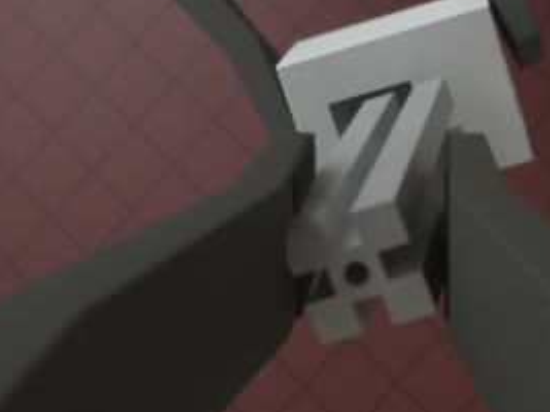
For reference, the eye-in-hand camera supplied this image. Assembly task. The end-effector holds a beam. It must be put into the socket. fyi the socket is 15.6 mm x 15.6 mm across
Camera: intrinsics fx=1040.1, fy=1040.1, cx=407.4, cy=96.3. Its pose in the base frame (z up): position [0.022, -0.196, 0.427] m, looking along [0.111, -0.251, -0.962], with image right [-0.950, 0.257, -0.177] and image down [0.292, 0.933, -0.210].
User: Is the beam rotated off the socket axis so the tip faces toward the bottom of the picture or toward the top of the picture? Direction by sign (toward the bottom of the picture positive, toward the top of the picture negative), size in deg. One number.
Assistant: -1.7
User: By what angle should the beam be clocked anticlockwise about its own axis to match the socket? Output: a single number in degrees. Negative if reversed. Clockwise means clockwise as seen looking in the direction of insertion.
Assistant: -2.9
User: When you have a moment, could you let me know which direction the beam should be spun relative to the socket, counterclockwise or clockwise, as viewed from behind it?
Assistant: Clockwise
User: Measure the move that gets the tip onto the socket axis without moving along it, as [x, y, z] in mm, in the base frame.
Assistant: [7.2, -0.1, 0.1]
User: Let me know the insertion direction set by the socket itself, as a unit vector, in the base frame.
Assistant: [0.00, -0.44, -0.90]
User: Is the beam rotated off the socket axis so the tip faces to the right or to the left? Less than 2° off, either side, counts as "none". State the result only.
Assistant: Right
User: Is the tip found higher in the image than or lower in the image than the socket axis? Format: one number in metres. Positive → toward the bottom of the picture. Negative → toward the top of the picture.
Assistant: -0.002
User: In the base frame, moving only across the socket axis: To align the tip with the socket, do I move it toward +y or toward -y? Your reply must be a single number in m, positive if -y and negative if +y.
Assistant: 0.000
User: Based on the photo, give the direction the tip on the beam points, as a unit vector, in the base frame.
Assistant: [-0.09, -0.44, -0.89]
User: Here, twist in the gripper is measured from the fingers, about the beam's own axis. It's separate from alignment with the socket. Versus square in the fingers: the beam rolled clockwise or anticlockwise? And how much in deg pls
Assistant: 19.7° anticlockwise
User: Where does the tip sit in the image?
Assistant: (418, 127)
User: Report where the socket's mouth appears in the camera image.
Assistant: (381, 132)
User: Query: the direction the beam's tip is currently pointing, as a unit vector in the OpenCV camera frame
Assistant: [0.13, -0.25, 0.96]
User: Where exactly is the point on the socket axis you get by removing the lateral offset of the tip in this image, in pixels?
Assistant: (380, 138)
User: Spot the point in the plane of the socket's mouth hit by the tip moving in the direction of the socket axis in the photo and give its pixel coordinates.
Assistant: (419, 121)
